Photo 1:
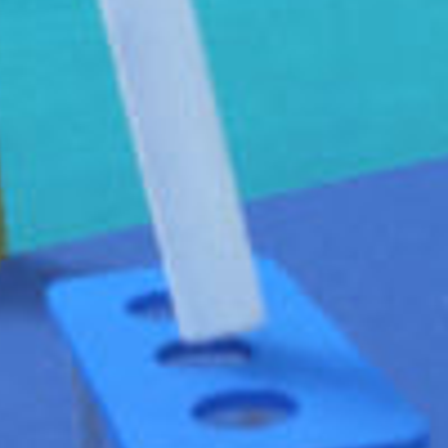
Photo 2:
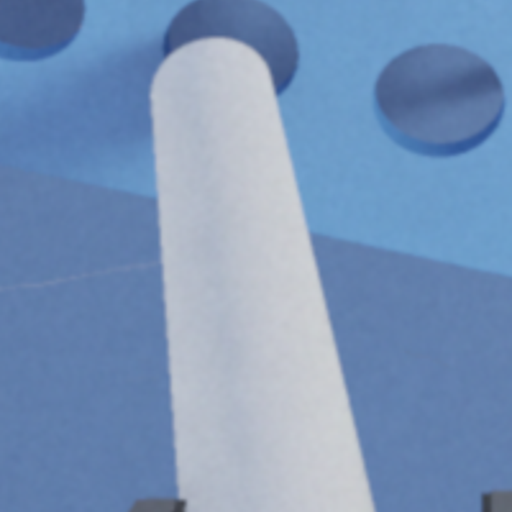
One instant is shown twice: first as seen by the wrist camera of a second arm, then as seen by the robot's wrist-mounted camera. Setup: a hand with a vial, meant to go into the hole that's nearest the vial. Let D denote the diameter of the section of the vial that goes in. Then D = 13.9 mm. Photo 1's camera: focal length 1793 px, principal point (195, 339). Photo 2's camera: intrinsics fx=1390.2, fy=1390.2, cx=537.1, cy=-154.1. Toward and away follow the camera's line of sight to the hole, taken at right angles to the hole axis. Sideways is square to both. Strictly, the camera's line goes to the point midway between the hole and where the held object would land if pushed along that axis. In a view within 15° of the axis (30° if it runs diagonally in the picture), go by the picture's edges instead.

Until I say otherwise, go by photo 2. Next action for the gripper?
Swing the vial's tail end 13.0 degrees left and 8.6 degrees to the far side, pivoting on its tip. Move the vial 3.5 mm to the near side. Then slide it straight in.
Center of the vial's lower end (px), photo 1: (225, 333)
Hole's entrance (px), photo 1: (204, 352)
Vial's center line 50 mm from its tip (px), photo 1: (151, 26)
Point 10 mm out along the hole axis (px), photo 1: (200, 293)
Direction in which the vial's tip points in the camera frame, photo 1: [0.23, 0.96, 0.13]
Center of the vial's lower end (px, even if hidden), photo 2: (211, 87)
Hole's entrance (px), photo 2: (231, 52)
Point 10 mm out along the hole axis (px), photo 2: (215, 97)
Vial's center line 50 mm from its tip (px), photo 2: (252, 355)
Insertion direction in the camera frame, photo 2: [-0.02, -0.37, 0.93]
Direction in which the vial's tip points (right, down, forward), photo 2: [-0.28, -0.31, 0.91]
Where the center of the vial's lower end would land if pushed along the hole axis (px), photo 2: (216, 73)
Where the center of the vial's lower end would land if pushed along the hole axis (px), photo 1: (226, 351)

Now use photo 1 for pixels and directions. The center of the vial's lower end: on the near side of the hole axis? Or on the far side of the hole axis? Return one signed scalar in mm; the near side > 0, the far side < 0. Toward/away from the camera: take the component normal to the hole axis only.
+0.4
